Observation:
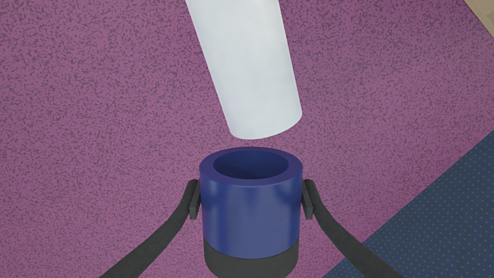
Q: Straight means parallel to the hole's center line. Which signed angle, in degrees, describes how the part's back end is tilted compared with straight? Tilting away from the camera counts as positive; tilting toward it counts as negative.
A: -10.5°
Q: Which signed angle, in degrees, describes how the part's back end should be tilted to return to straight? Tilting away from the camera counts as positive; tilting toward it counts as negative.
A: +10.5°
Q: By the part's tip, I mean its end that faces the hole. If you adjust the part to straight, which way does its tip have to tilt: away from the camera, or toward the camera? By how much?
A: Toward the camera, 10.5 degrees
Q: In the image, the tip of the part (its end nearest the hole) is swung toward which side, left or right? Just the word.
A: right
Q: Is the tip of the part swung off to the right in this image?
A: Yes.
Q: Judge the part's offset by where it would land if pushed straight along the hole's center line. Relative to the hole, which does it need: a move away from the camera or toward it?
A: toward
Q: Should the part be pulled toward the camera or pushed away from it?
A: pulled
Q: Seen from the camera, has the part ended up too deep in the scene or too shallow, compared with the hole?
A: Too deep
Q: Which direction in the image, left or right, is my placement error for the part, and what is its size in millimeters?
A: Right, 5 mm
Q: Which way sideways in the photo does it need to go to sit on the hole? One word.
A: left
